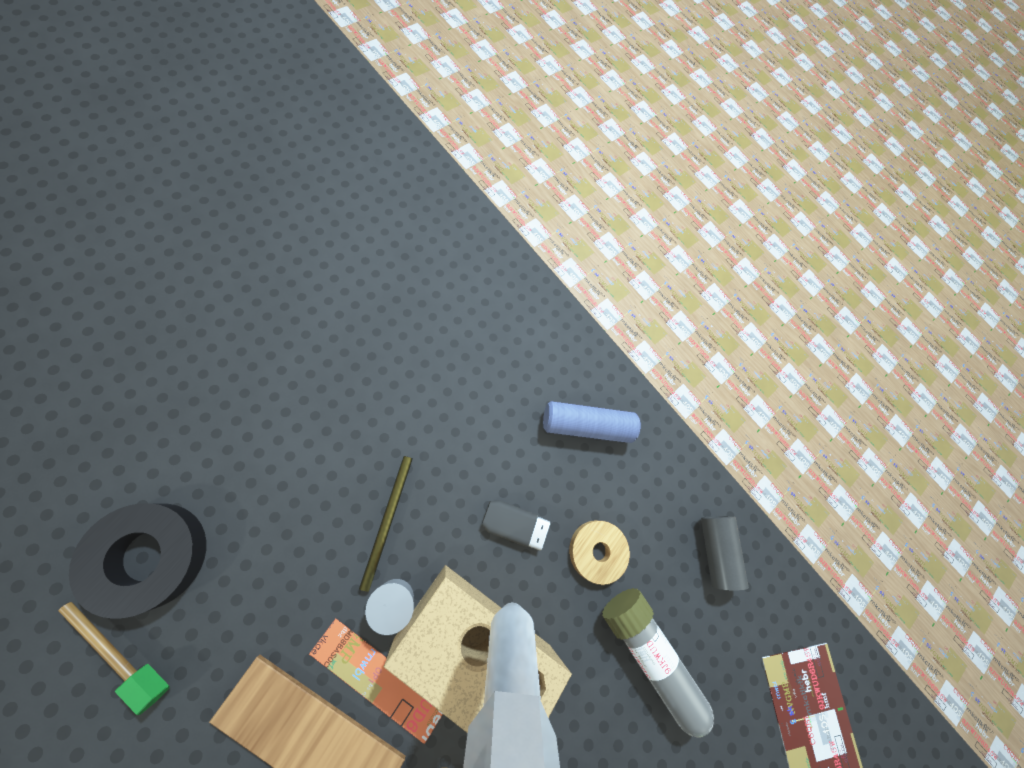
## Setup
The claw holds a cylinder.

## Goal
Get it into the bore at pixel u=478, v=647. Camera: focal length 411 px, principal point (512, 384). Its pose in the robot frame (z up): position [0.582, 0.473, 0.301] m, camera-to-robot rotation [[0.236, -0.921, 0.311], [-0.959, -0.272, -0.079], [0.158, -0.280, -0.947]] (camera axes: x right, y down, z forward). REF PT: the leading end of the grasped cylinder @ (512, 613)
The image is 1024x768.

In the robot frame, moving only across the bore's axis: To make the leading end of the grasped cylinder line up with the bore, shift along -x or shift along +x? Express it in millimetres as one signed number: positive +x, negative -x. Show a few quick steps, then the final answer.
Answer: Move right ≈ -11.1 mm, along [0.24, -0.97, 0.00]
Move toward the bottom of the picture ≈ 25.4 mm, along [-0.97, -0.24, 0.00]
x: -11.1 × 0.24 + 25.4 × -0.97 = -27.3 mm
=> -27.3
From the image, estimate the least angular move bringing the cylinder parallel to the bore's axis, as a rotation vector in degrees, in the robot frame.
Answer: [5, 18, 0]
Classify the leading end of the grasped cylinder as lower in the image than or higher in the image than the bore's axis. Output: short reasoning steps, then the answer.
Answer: Leading end at (512, 613), bore at (478, 647)
Gap along the axis ≈ 43.5 mm
Pushed straight in, it lands at (499, 594)
Its miss has a component of 52.2 px toward the top of the picture
Scale that way ≈ 2.06 px/mm
Offset = 52.2 / 2.06 = 25.3 mm
=> Higher
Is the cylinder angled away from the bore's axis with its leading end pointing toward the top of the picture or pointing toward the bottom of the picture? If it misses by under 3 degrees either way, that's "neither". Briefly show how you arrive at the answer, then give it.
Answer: Leading end at (512, 613)
50 mm back along its center line: (512, 697)
If it were straight, that would be at (535, 650)
The difference has a component of 48.6 px toward the bottom of the picture
At about 3.43 px/mm, that's 48.6 / 3.43 = 14.2 mm
Its tail end leans asin(14.2 / 50) = 16° that way, so its leading end points toward the top of the picture
=> Up
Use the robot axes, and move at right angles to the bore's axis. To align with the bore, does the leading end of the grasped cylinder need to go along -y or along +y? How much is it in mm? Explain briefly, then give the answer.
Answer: Move right ≈ -11.1 mm, along [0.24, -0.97, 0.00]
Move toward the bottom of the picture ≈ 25.4 mm, along [-0.97, -0.24, 0.00]
y: -11.1 × -0.97 + 25.4 × -0.24 = 4.7 mm
=> 4.7 mm +y
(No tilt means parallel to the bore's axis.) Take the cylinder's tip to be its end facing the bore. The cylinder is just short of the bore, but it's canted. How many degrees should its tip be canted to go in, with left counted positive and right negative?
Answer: +9°
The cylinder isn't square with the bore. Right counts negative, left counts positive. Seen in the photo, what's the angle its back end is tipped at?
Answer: 9°
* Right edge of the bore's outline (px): (496, 646)
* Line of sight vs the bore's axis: 17 degrees
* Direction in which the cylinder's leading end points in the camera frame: [0.00, 0.00, 1.00]
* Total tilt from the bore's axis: 19 degrees
